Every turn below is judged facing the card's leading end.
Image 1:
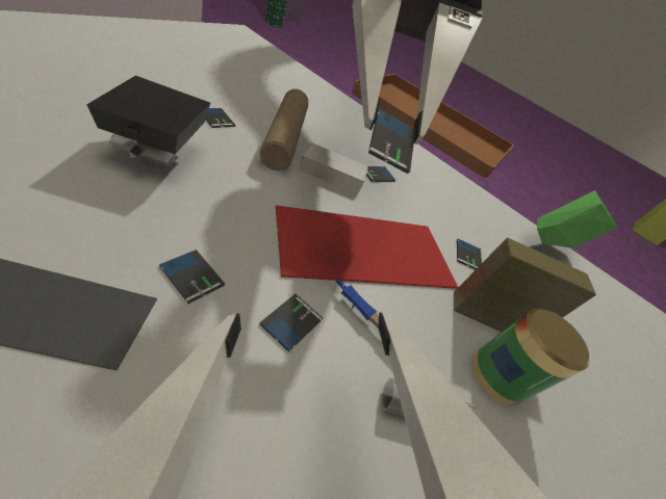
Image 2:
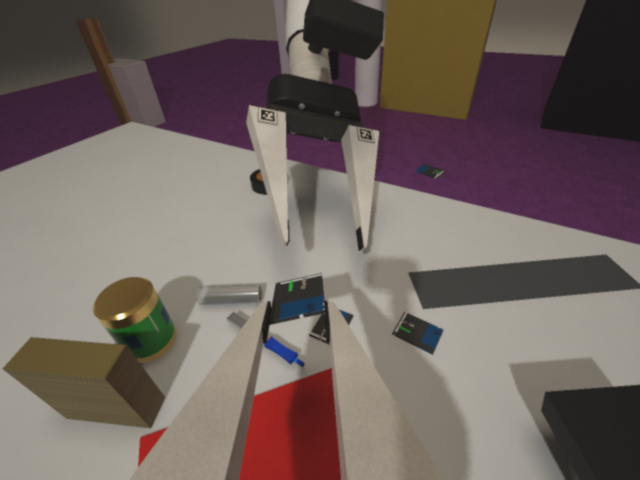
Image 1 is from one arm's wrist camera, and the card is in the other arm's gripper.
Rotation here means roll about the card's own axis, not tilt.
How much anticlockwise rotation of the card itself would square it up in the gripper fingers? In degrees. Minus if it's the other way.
14
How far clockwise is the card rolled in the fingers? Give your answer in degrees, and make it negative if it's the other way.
14
